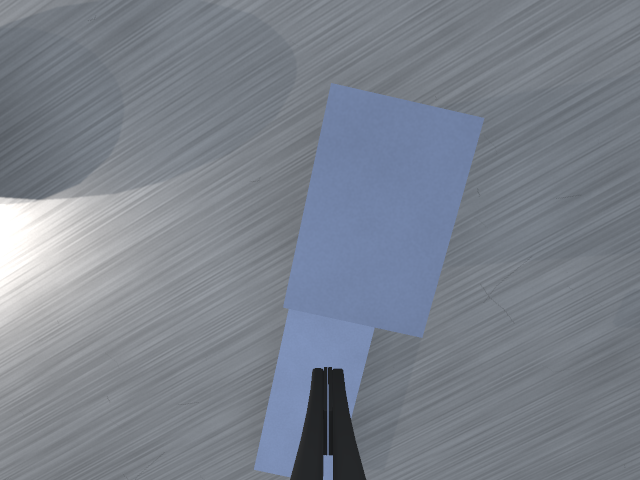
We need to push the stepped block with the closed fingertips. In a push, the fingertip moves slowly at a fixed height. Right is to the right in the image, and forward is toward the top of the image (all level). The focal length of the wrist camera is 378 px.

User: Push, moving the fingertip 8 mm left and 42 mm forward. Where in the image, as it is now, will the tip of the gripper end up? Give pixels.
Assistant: (300, 252)

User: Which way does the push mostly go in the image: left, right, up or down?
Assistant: up

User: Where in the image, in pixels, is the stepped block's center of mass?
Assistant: (352, 251)

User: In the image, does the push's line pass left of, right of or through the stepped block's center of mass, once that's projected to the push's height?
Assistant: Left of it

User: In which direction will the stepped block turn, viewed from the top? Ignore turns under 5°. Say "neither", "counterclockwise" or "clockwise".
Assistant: clockwise

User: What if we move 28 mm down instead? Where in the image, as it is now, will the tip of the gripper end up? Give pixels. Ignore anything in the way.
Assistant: (327, 347)
